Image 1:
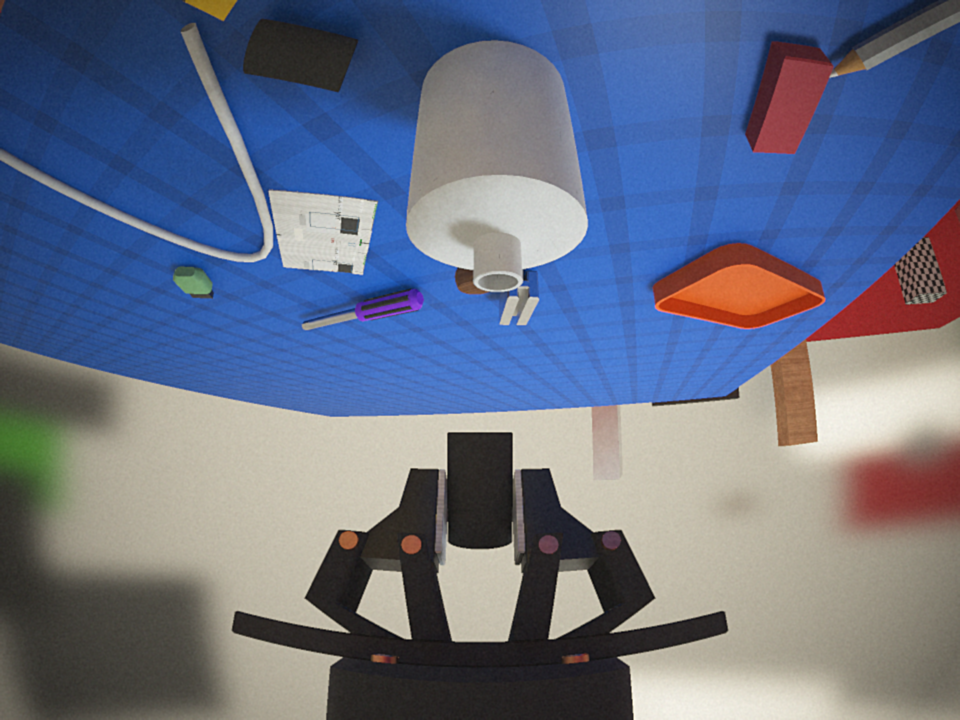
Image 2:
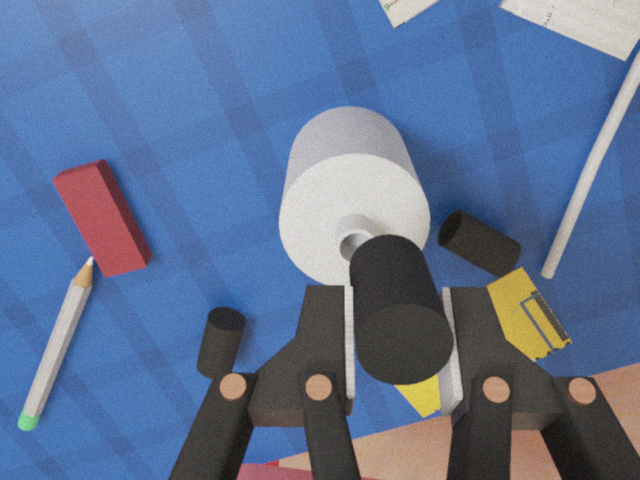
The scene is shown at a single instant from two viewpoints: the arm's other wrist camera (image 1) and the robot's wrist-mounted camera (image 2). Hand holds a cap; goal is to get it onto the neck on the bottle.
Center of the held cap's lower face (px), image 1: (480, 431)
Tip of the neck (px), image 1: (498, 282)
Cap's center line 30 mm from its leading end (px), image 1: (480, 538)
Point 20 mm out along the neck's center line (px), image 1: (499, 357)
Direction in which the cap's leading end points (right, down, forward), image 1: [0.00, -0.98, 0.17]
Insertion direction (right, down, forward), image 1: [0.00, -0.97, 0.23]
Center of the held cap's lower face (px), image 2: (387, 268)
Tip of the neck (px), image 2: (356, 248)
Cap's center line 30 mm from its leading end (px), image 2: (404, 344)
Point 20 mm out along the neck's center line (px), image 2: (360, 283)
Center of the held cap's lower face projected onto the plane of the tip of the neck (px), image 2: (374, 203)
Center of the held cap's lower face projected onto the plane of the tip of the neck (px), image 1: (479, 303)
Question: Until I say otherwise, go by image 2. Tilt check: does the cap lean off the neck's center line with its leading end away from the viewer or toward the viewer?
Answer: Away
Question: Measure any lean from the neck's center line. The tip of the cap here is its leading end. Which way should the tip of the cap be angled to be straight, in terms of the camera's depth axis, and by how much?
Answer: Toward the camera, 3°
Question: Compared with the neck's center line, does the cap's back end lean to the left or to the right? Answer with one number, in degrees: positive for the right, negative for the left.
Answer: 1
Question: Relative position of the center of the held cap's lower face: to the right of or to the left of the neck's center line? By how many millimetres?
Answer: Right, 7.2 mm
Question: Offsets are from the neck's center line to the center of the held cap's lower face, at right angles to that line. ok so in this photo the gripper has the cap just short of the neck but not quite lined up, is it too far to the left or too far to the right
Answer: too far to the right
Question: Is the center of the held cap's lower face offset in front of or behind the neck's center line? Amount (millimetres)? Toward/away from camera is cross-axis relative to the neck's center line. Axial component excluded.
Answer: In front, 14.0 mm
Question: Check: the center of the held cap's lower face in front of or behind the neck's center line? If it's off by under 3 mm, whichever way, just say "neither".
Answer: In front
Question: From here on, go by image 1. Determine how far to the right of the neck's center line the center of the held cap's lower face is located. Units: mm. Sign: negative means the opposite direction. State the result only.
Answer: -5.0
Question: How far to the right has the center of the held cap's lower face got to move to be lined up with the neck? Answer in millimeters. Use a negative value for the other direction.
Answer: 5.0
